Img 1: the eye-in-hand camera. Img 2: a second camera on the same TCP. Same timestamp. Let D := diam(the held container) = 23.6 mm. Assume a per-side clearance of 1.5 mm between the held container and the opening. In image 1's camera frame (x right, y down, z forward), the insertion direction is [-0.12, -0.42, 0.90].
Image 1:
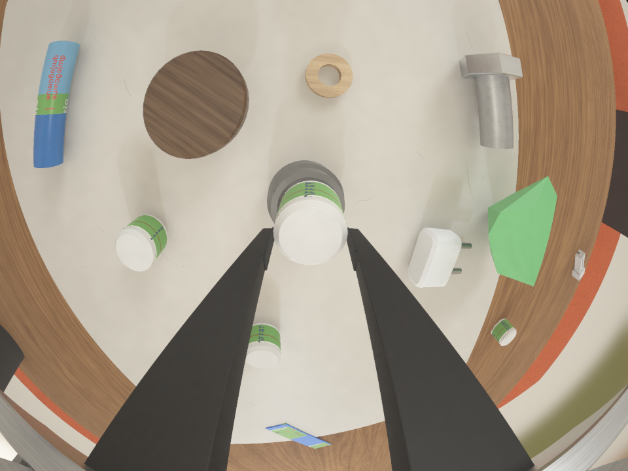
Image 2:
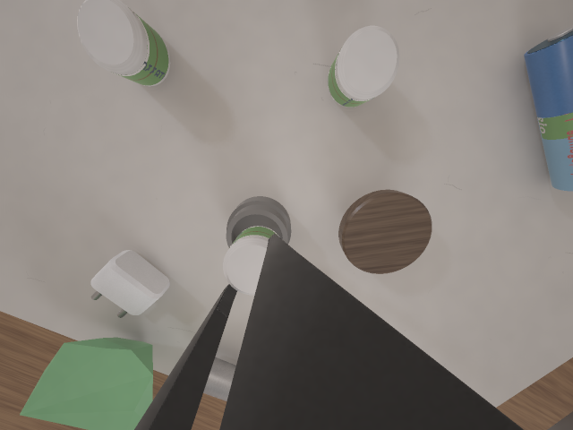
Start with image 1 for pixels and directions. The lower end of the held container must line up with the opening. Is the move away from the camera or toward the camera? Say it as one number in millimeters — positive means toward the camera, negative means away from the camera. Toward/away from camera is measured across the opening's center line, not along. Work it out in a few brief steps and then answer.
Image 1: leading end at [310, 207], opening at [308, 208]
Image 2: leading end at [259, 248], opening at [257, 238]
Let g be the gap along the axis, d the offset away from image 1's camera, and s the offset to the right in image 1
s ≈ 0.8 mm
In image 1 it looks 0.2 mm out along the axis: 0.33 g + 0.94 d - 0.01 s = 0.2
In image 2 it looks 4.3 mm out along the axis: 0.44 g - 0.06 d + 0.9 s = 4.3
Solving: g = 7.8 mm, d = -2.5 mm
=> -2.5

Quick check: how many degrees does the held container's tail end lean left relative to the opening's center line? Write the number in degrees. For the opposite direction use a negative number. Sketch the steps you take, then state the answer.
Leading end at [310, 207]
20 mm back along its center line: [310, 232]
If it were straight, that would be at [318, 227]
The difference has a component of 9.0 px left
At about 3.13 px/mm, that's 9.0 / 3.13 = 2.9 mm
Its tail end leans asin(2.9 / 20) = 8° that way, so its leading end points right
=> +8

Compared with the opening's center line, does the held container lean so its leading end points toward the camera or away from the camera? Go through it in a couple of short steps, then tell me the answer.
If it were straight, the held container would be seen about 20° from end-on
It's seen about 23° from end-on
Its tail end leans 23 - 20 = 3° away from the camera, so its leading end points toward the camera
=> Toward

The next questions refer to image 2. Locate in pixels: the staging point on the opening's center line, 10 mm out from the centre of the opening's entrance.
[254, 247]

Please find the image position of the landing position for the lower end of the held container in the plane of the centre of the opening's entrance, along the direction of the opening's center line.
[260, 241]

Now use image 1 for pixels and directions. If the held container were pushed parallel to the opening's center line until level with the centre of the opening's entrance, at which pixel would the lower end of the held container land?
[308, 202]
